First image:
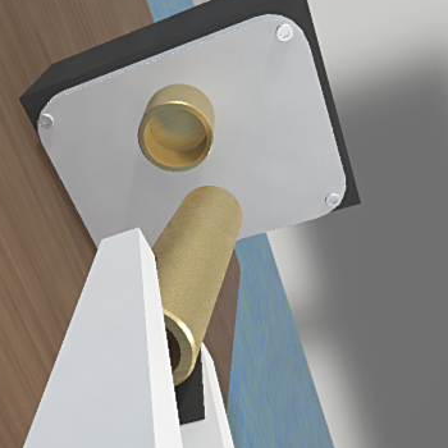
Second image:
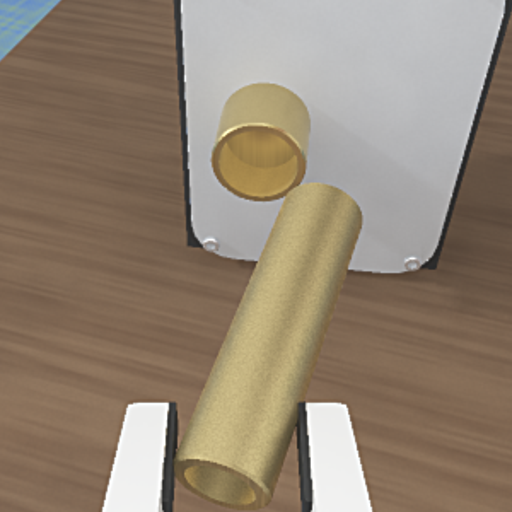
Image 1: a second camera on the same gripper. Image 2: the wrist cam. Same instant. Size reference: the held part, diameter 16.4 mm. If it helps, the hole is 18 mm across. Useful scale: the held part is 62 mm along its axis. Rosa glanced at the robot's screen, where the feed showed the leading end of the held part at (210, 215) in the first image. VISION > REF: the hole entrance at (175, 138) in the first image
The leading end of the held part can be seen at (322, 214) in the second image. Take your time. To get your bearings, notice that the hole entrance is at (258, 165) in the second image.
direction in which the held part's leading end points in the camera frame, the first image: [0.26, -0.35, 0.90]
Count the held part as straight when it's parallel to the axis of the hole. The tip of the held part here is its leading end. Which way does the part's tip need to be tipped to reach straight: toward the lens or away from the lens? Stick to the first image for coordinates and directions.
Toward the lens, by 8°.
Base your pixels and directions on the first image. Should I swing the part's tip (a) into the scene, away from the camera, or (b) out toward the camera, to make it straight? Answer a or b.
b
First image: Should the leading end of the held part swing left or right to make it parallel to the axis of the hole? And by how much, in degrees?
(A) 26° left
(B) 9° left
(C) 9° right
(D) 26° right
B
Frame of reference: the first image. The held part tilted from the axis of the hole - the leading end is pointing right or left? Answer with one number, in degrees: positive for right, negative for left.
+9
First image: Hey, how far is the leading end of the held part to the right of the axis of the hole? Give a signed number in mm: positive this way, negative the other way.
+12
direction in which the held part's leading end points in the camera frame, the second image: [0.32, -0.77, 0.55]
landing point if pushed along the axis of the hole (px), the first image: (213, 177)
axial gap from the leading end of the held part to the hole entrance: 22 mm
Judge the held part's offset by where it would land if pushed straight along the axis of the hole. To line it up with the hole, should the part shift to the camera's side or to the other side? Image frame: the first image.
the camera's side
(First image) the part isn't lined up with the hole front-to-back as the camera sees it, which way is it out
back, away from the camera
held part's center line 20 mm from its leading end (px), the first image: (195, 246)
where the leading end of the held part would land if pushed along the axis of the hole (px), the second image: (327, 148)
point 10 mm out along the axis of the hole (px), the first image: (172, 152)
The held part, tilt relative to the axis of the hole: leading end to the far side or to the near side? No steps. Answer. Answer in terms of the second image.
near side
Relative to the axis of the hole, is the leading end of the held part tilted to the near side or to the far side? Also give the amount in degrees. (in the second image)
5° to the near side
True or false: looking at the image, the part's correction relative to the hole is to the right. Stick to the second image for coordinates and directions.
False
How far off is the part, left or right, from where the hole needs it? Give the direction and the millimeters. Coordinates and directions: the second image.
15 mm right
